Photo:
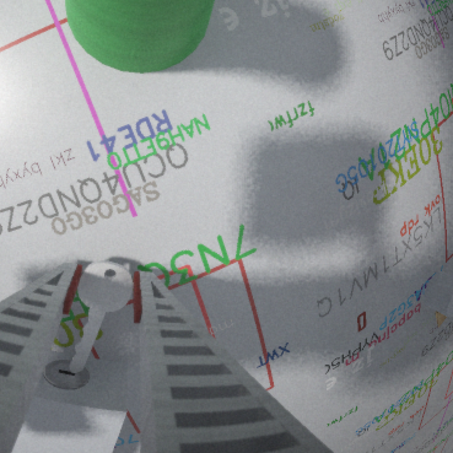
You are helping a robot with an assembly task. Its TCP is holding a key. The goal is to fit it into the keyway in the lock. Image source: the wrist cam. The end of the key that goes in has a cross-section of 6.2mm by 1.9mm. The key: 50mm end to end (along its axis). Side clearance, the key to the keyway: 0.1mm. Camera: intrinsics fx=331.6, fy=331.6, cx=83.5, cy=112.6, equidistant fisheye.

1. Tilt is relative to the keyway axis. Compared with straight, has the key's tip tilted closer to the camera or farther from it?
Closer to the camera.

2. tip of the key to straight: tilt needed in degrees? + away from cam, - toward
+4°

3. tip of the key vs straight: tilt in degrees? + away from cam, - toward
-4°

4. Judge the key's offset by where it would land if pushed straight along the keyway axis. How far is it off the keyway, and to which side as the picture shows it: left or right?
2.3 mm to the right

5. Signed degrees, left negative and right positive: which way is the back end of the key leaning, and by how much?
+8°

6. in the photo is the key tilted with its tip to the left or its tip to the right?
left

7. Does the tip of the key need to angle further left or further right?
Further right
